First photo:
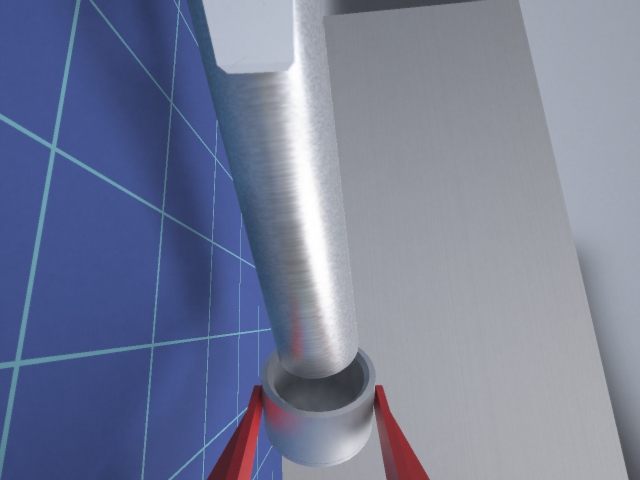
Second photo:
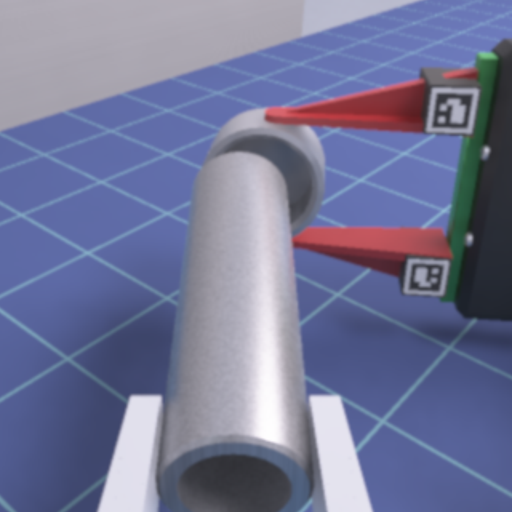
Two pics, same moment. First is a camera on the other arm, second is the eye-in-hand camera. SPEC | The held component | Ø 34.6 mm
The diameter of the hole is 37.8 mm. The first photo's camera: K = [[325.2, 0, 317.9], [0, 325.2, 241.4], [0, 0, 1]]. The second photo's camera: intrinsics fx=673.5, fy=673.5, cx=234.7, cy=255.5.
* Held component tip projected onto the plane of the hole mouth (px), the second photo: (241, 188)
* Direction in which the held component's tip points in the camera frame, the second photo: [0.01, -0.59, 0.81]
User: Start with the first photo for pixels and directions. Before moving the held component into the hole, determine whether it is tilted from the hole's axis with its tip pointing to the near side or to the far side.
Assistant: Far side
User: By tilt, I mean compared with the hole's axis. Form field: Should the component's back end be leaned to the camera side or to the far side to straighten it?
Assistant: The back end should be leaned 6° to the far side.
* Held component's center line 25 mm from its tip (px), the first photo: (309, 297)
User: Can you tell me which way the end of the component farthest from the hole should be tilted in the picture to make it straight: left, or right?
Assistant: Right
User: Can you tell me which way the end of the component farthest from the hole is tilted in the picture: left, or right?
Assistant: Left
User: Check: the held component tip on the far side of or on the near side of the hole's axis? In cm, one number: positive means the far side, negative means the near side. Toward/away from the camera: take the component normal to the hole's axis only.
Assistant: 0.7
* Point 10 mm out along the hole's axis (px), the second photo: (258, 199)
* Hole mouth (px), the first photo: (318, 369)
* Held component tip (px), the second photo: (239, 194)
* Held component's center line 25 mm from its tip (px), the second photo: (238, 233)
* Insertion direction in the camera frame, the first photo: [0.00, 0.94, 0.34]
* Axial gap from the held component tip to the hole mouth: 0.6 cm
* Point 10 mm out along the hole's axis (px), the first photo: (318, 349)
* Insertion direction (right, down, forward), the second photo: [0.12, -0.47, 0.87]
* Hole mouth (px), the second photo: (261, 188)
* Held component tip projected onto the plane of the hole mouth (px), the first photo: (317, 357)
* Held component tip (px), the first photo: (317, 345)
